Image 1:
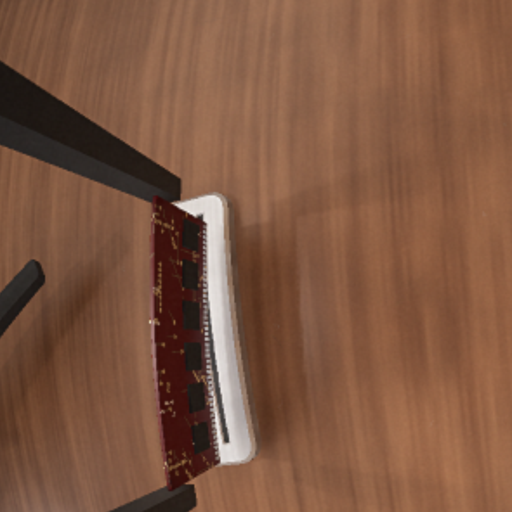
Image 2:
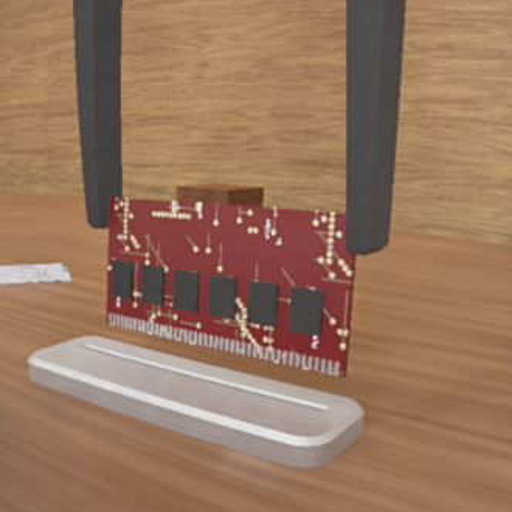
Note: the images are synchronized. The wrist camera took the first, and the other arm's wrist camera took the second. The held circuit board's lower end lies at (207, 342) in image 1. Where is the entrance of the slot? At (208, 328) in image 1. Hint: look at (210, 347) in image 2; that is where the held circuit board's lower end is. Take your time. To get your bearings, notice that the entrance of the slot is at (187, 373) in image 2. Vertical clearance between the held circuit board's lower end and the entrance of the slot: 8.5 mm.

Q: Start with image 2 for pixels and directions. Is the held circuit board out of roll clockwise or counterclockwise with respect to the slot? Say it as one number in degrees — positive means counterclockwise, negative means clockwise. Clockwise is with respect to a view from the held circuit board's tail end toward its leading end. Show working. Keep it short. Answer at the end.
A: Across its leading end, its midline runs from (112, 324) to (337, 376)
Matched to the slot, that would run from (105, 326) to (342, 374)
So it's rolled about 4° clockwise
=> -4
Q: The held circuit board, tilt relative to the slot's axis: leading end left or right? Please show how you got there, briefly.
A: Leading end at (210, 347)
30 mm back along its center line: (214, 245)
If it were straight, that would be at (211, 246)
The difference has a component of 3.0 px right
At about 3.5 px/mm, that's 3.0 / 3.5 = 0.9 mm
Its tail end leans asin(0.9 / 30) = 2° that way, so its leading end points left
=> Left
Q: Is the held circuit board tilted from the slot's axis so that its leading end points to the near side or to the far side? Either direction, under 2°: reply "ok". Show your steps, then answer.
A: If it were straight, the held circuit board would be seen about 72° from end-on
It's seen about 77° from end-on
Its tail end leans 77 - 72 = 5° to the far side, so its leading end points to the near side
=> Near side
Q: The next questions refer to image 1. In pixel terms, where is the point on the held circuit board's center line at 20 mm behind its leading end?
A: (184, 342)
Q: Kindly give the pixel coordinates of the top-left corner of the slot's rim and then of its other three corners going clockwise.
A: (197, 218), (202, 217), (228, 439), (223, 440)
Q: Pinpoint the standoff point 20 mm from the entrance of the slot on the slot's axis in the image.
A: (182, 328)
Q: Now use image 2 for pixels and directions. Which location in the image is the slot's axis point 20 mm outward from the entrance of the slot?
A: (187, 309)
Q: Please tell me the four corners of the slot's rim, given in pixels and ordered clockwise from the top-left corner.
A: (82, 346), (87, 345), (321, 406), (316, 408)
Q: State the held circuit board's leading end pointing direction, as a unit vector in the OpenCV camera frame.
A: [-0.07, 0.98, 0.16]
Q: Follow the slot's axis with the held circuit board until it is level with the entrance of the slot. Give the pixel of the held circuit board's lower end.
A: (209, 374)
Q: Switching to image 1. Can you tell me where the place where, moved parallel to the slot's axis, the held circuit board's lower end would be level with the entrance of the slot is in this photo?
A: (217, 341)
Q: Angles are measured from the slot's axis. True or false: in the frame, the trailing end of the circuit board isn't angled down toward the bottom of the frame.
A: True
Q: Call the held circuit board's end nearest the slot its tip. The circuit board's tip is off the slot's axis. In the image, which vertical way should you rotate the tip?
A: Up
